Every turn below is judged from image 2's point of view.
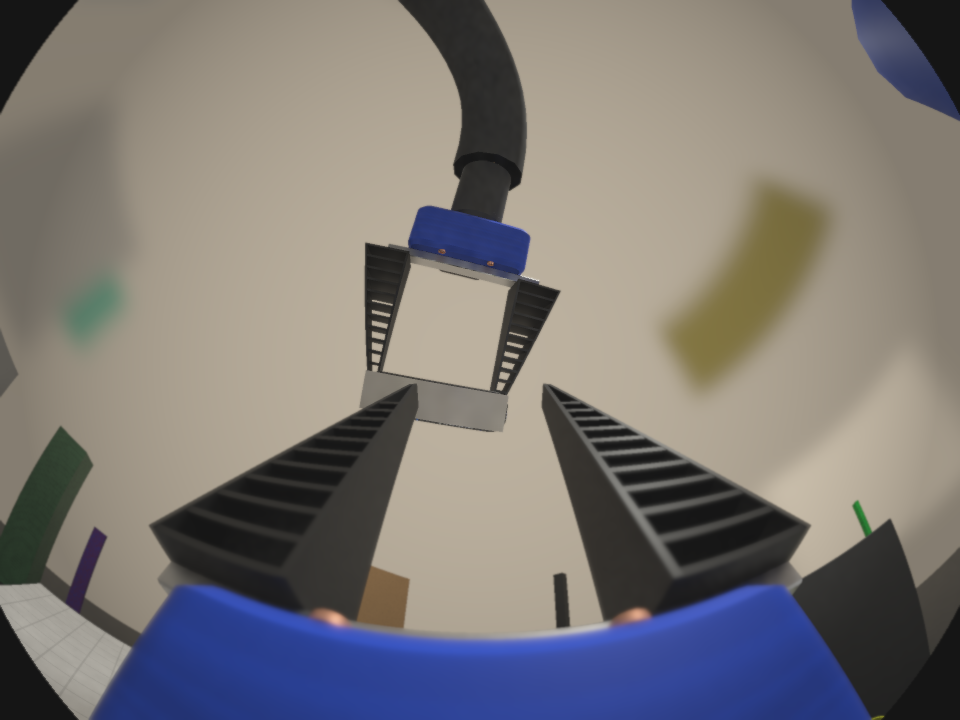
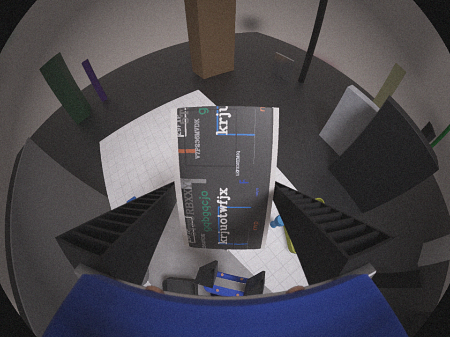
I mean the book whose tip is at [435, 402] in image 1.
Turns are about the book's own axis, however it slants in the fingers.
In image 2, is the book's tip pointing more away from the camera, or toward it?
Away

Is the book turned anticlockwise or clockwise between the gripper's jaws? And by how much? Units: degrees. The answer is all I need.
2 deg clockwise
